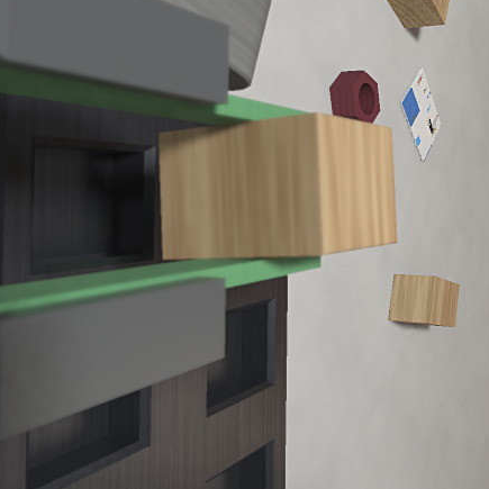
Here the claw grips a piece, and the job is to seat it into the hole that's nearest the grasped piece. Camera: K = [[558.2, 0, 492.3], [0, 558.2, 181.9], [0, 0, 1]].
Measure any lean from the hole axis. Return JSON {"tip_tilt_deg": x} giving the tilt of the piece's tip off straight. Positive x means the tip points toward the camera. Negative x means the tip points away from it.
{"tip_tilt_deg": -3}

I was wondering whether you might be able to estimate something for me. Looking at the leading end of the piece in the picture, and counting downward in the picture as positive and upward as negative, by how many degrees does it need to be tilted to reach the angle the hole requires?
-4°

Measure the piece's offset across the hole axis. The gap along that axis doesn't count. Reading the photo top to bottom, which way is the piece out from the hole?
Toward the top

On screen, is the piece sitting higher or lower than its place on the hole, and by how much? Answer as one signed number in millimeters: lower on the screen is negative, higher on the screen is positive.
+2.5 mm

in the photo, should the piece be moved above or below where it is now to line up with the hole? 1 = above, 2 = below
2
